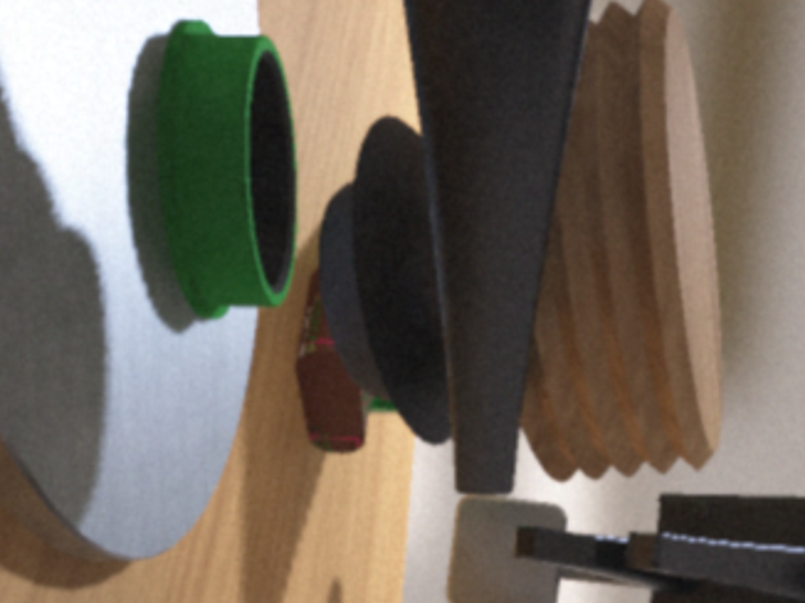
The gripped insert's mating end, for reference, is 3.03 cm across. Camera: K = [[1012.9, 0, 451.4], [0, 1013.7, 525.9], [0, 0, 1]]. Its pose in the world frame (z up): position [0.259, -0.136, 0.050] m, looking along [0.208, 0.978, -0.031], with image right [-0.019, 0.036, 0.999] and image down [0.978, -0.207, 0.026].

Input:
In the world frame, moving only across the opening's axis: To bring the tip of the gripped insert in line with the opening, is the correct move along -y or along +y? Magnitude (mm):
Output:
14.1 mm +y
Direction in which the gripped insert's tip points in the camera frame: [-0.94, 0.07, 0.34]
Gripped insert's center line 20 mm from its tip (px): [500, 272]
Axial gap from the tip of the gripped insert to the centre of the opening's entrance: 15.5 mm
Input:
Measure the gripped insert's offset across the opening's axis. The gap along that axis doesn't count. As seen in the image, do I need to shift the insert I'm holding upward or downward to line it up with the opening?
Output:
upward
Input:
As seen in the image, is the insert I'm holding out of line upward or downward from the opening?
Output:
downward
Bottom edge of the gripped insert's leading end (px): [382, 395]
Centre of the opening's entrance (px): [274, 176]
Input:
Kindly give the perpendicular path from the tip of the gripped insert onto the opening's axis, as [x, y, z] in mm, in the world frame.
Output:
[-17.3, 14.1, 0.0]
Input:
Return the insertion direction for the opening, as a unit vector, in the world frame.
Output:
[0.00, 0.00, -1.00]
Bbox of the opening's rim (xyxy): [249, 57, 295, 287]
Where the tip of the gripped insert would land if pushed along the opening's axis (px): [256, 292]
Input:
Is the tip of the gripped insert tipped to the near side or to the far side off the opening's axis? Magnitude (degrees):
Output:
16° to the far side
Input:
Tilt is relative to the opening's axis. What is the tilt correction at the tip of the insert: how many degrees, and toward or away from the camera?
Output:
16° toward the camera
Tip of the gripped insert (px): [365, 294]
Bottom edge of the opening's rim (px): [278, 288]
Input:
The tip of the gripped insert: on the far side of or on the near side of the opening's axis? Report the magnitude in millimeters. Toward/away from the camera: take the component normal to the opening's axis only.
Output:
15.3 mm to the near side
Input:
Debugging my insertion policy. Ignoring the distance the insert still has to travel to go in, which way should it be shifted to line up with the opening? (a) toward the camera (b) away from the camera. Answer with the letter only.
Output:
b
